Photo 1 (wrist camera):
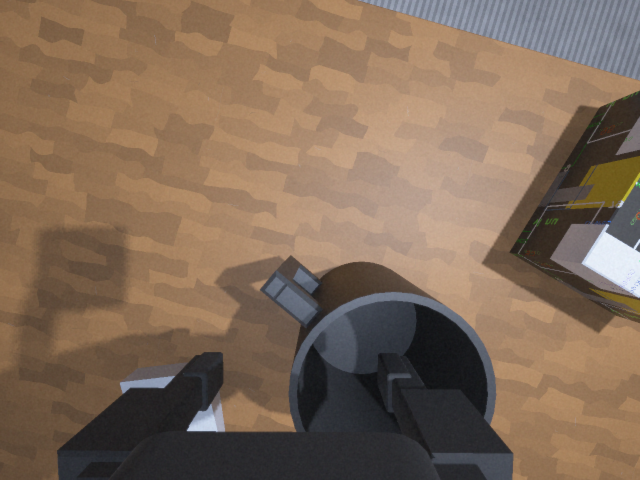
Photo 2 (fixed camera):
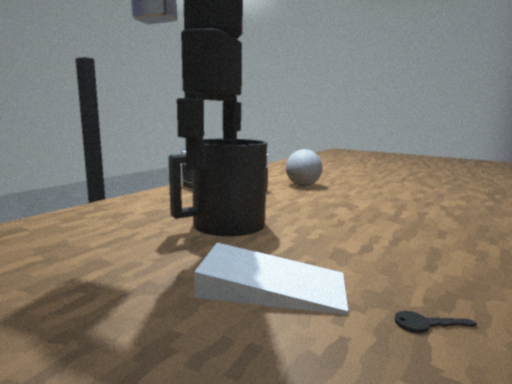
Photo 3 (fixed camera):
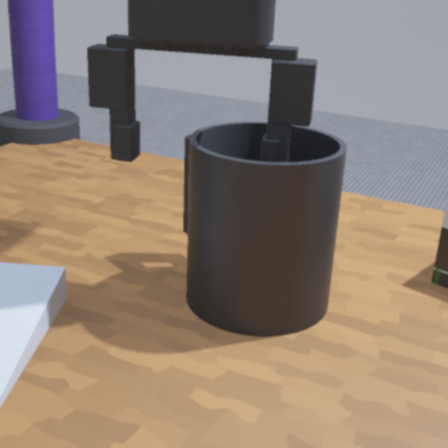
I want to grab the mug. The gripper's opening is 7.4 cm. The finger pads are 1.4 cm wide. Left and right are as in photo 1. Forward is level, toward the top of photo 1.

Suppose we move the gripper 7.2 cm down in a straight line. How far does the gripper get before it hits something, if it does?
About 4.5 cm
